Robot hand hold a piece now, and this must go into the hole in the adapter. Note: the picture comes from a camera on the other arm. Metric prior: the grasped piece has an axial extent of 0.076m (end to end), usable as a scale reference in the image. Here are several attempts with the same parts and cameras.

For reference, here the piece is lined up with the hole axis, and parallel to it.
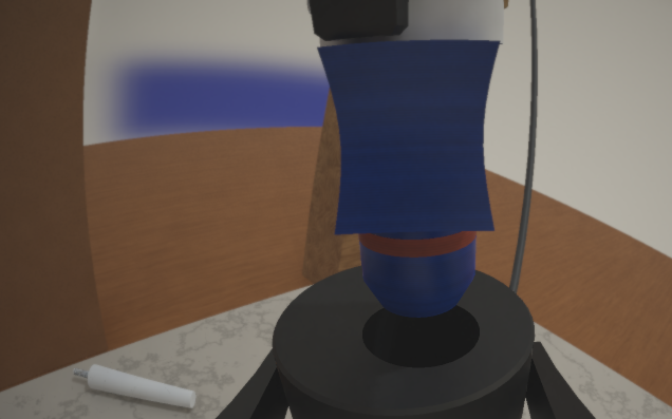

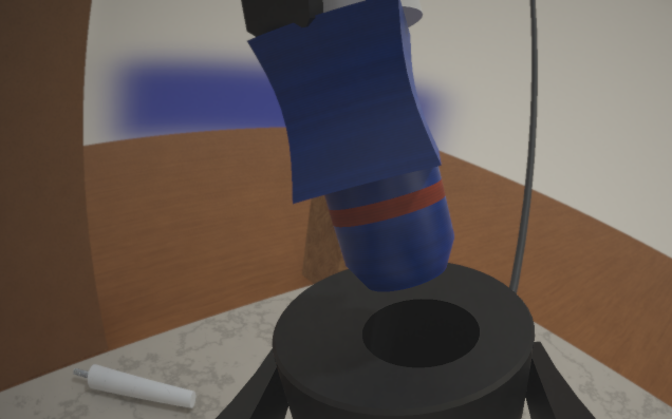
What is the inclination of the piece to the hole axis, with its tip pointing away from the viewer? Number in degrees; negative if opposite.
-9

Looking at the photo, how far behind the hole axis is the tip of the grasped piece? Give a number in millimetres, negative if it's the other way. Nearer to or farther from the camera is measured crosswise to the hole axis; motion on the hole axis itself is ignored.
1.3
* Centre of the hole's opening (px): (420, 329)

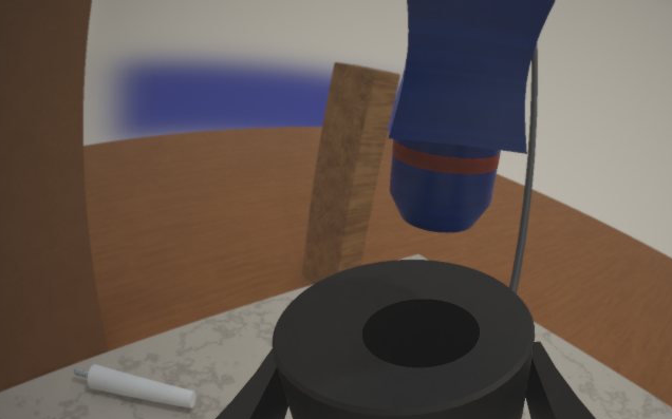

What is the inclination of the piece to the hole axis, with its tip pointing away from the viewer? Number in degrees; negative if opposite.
3

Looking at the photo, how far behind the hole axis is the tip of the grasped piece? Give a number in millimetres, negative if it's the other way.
18.2
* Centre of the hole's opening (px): (420, 329)

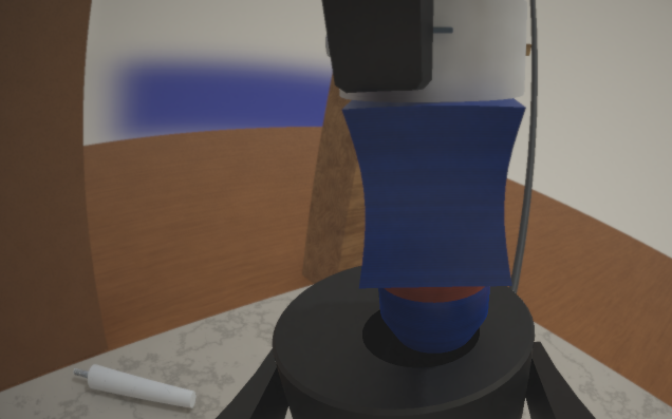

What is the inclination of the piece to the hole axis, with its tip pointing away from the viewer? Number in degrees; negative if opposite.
2

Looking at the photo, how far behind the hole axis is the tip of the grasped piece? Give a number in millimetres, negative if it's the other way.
-0.6
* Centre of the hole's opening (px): (420, 329)

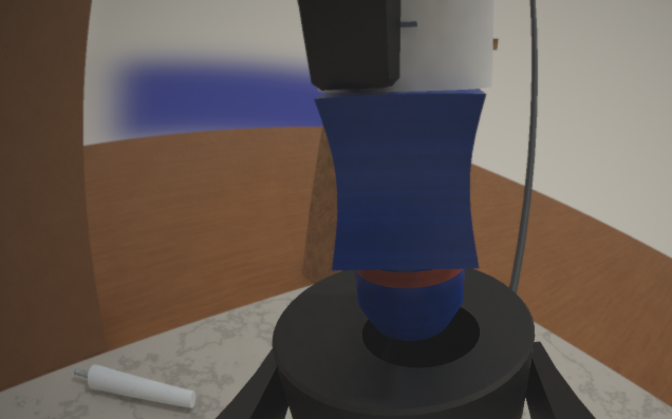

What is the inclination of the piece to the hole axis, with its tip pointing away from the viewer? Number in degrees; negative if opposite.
0

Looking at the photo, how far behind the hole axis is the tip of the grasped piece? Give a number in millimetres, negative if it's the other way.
3.0
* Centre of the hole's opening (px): (420, 329)

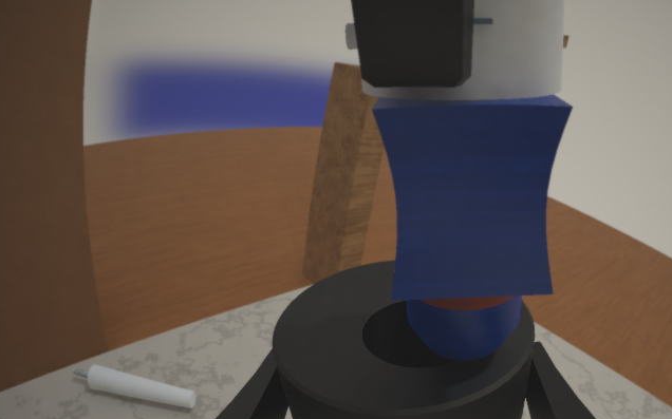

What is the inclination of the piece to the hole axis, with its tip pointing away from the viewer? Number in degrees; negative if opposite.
4

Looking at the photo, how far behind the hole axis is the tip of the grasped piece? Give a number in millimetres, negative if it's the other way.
-4.9
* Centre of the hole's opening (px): (420, 329)

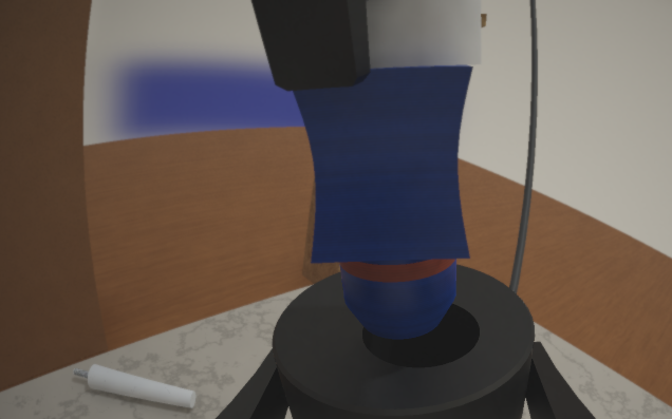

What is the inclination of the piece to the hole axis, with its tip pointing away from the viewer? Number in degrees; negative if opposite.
0

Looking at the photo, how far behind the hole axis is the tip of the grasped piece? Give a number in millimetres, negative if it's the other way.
-2.1
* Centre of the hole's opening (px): (420, 329)

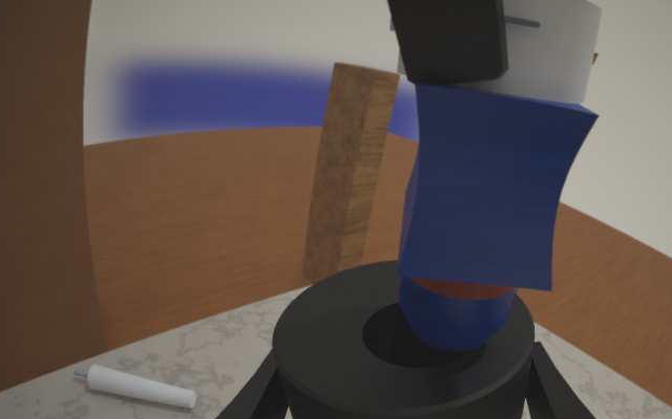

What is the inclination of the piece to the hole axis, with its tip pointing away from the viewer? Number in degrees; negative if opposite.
2

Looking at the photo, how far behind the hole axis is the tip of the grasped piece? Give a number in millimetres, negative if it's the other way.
-2.8
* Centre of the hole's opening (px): (420, 329)
